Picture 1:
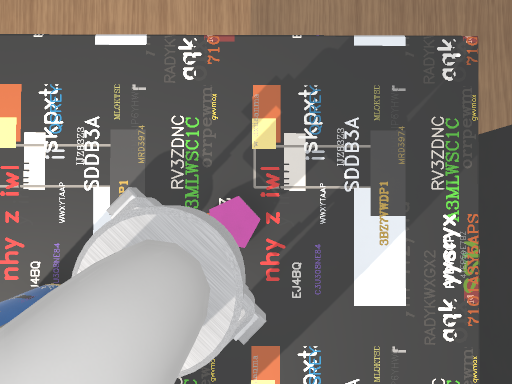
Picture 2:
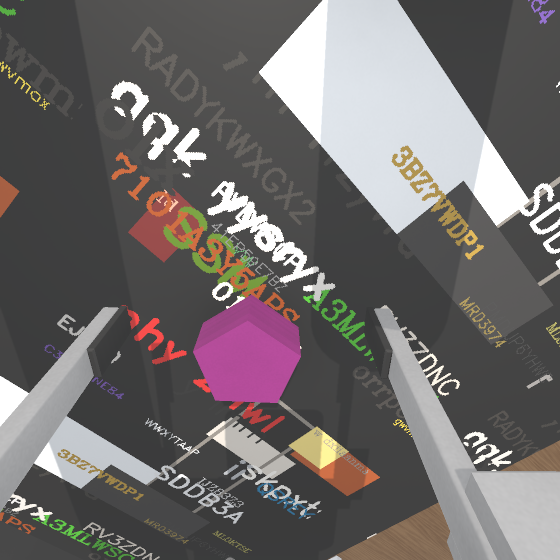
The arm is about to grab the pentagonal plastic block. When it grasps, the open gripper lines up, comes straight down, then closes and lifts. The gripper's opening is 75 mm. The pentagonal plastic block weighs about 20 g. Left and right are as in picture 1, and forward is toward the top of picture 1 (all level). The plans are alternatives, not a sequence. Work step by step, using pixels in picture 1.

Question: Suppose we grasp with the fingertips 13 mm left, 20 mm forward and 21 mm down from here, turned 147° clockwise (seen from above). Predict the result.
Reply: Open fingertips: (143, 213) and (235, 232)
Their height above the table: 12 mm
Way in: a finger hits the pentagonal plastic block at (236, 227).
Answer: A finger hits the pentagonal plastic block on the way in.

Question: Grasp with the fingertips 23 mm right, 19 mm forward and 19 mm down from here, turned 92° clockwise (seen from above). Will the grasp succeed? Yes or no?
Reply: Open fingertips: (200, 256) and (268, 191)
Their height above the table: 14 mm
Way in: clear.
The fingers overlap it by 6 mm from their tips.
Width at the pads: 38 mm
Once gripped, the pads press on it head-on.
Weight: about 20 g
Center of mass: (233, 222), 2 mm horizontally from the middle of where it's gripped
The pads can hold that.
Answer: Yes

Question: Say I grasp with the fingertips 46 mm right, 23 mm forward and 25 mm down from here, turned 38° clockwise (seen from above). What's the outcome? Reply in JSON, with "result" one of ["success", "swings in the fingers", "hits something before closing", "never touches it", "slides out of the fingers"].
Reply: Open fingertips: (256, 173) and (268, 265)
Their height above the table: 8 mm
Way in: clear.
The fingers overlap it by 12 mm from their tips.
They meet a corner or a slope.
That's too steep for friction to hold.
Answer: {"result": "slides out of the fingers"}
